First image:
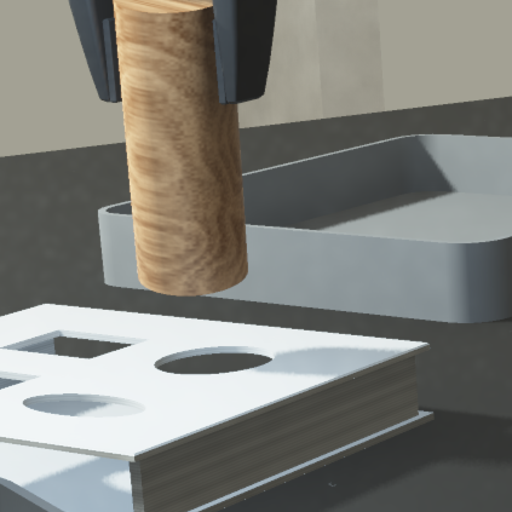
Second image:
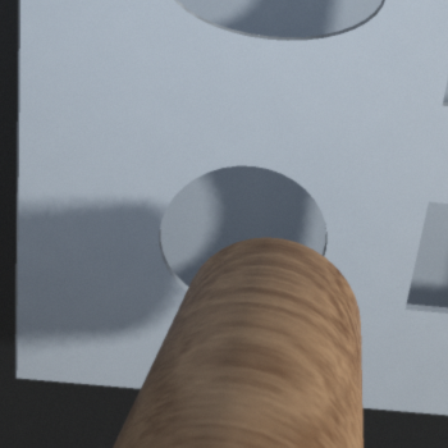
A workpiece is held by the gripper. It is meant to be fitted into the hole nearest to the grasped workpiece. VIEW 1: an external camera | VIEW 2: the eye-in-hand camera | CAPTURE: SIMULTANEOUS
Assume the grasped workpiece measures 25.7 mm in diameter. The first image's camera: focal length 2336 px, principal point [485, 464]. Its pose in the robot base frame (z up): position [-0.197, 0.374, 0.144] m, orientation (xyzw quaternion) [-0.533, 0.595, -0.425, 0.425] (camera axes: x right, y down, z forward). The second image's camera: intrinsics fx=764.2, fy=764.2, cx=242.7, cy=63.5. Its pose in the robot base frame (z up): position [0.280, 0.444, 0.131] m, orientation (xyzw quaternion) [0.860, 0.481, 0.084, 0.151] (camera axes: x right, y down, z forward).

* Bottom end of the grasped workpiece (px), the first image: [193, 272]
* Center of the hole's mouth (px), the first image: [214, 360]
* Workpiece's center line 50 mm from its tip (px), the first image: [177, 68]
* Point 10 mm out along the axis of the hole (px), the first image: [210, 318]
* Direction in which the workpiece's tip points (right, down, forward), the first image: [0.01, 0.87, 0.49]
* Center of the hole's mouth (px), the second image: [243, 240]
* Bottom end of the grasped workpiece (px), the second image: [270, 322]
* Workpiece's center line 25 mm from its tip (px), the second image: [247, 431]
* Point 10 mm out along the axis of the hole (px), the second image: [243, 276]
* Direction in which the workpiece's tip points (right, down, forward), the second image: [0.14, -0.16, 0.98]
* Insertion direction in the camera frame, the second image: [0.00, -0.34, 0.94]
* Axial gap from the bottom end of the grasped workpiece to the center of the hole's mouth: 21 mm
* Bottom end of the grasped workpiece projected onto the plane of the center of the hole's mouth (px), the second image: [266, 241]
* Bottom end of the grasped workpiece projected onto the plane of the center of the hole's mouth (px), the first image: [200, 358]
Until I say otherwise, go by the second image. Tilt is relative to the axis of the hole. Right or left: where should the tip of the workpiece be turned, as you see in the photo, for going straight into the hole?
left
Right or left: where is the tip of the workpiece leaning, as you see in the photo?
right
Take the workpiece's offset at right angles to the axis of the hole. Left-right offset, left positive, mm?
-4 mm
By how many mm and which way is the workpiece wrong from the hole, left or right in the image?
4 mm right
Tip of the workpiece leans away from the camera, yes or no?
Yes
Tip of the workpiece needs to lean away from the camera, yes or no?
No
